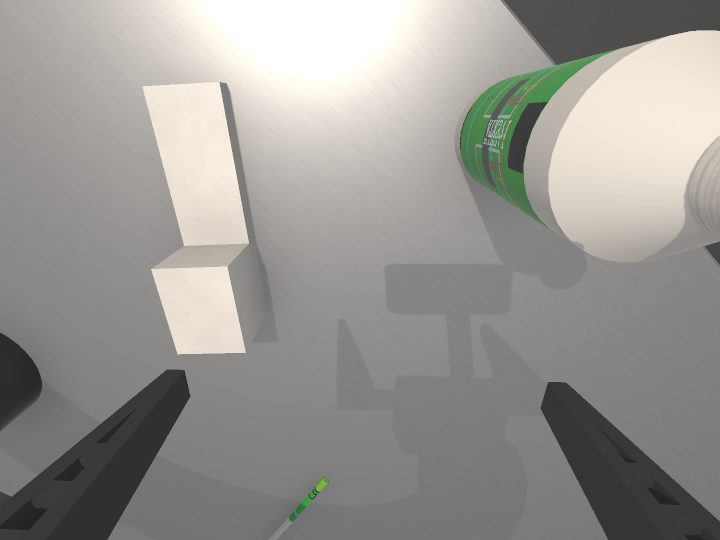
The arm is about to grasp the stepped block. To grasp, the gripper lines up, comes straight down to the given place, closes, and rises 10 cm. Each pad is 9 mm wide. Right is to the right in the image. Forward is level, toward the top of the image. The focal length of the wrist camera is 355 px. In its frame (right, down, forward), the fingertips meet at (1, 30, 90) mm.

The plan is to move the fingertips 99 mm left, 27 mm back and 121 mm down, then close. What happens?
It's held firmly, and lifts cleanly.
